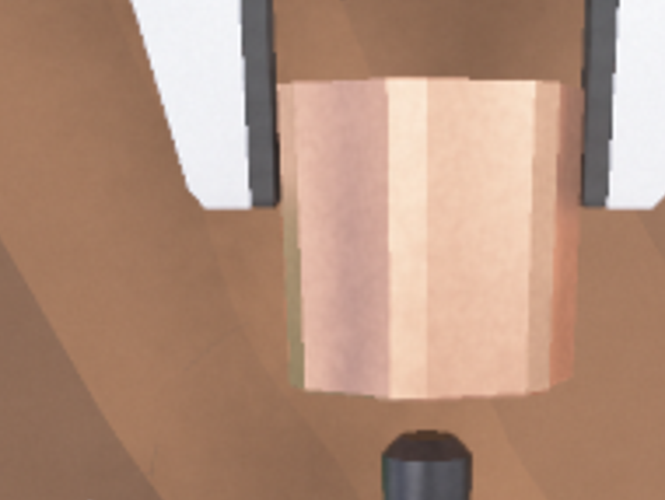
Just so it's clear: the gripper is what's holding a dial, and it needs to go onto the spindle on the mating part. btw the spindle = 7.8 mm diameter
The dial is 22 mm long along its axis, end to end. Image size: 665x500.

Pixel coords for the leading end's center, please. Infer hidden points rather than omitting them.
(426, 379)

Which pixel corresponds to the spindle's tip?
(426, 435)

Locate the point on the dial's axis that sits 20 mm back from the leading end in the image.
(426, 115)

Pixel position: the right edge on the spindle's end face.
(454, 435)

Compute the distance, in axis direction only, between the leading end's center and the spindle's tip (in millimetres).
4.7 mm

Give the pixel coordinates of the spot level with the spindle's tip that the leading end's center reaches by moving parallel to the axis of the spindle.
(426, 435)

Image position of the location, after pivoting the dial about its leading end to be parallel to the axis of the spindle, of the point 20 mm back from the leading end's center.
(426, 115)

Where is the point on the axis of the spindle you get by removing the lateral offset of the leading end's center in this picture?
(426, 379)
